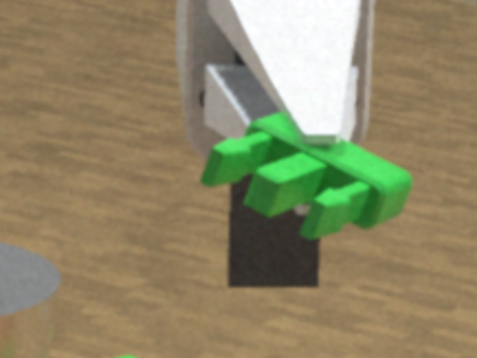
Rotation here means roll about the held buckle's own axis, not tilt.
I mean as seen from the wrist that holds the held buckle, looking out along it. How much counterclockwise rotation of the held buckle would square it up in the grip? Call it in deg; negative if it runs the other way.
-16

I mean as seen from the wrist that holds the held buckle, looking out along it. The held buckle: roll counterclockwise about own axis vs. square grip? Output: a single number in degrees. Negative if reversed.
+16

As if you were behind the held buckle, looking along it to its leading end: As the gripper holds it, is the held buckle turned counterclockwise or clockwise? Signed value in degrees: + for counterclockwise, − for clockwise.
+16
